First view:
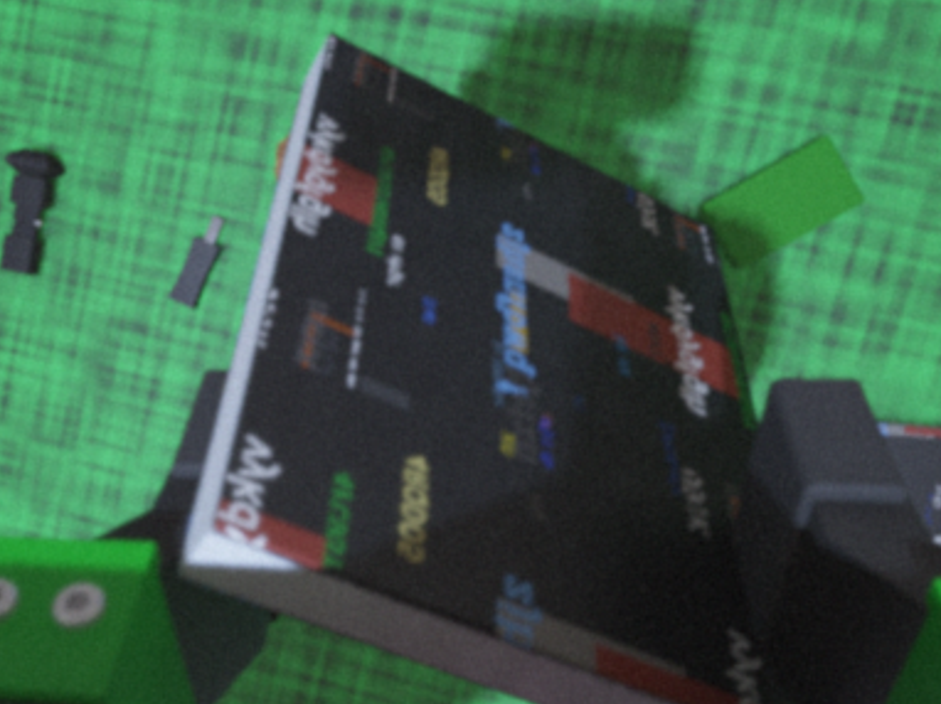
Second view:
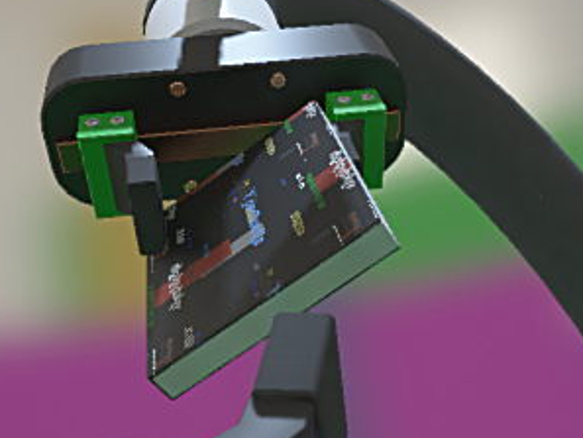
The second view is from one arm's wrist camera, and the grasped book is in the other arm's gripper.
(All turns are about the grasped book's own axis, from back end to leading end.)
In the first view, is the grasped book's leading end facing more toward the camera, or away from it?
Away

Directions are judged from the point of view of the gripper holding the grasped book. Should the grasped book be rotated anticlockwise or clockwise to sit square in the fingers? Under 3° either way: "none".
Anticlockwise
